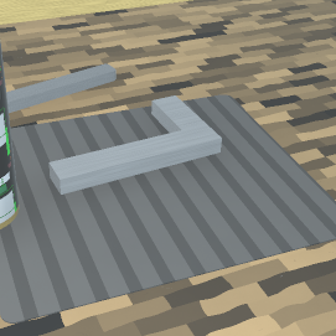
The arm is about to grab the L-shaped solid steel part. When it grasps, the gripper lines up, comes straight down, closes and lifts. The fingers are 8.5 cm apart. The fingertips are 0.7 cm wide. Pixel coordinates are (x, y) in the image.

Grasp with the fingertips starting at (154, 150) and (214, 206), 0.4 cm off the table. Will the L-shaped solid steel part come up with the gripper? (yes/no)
no
